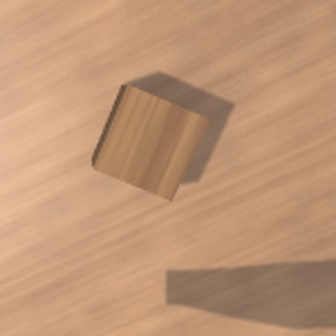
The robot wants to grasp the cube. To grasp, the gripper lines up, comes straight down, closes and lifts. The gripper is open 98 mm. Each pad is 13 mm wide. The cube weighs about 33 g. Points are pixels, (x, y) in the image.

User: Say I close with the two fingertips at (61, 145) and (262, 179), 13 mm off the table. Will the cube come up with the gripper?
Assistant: Yes
